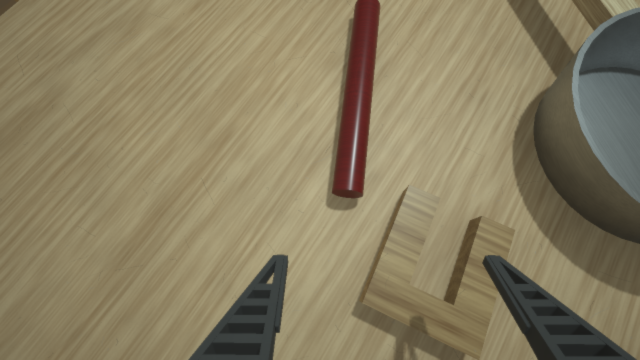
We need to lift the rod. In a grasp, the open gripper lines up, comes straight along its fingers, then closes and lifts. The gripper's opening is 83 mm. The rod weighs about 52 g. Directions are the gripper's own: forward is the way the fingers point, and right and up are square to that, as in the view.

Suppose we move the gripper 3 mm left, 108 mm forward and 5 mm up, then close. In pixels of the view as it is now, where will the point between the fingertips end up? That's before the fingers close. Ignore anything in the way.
(356, 140)

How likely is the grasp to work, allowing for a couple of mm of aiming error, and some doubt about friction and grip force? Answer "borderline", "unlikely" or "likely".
likely
